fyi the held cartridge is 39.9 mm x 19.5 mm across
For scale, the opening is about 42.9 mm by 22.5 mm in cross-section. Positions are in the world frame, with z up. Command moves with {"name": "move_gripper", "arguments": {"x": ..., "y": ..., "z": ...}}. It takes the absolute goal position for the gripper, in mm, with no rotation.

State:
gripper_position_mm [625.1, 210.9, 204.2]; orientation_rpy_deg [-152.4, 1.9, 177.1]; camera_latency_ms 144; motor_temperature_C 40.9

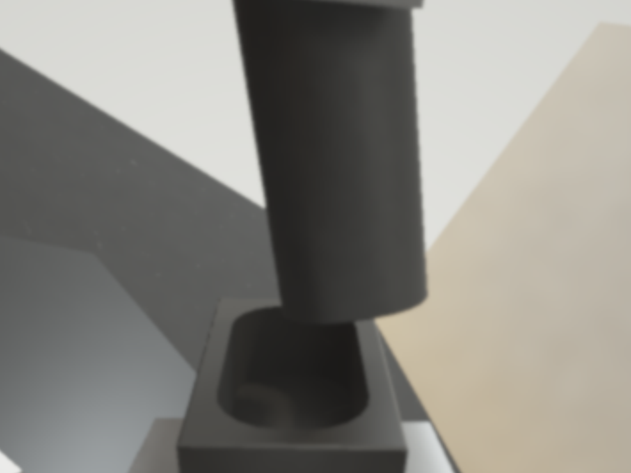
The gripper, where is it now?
[625.1, 210.9, 204.2]
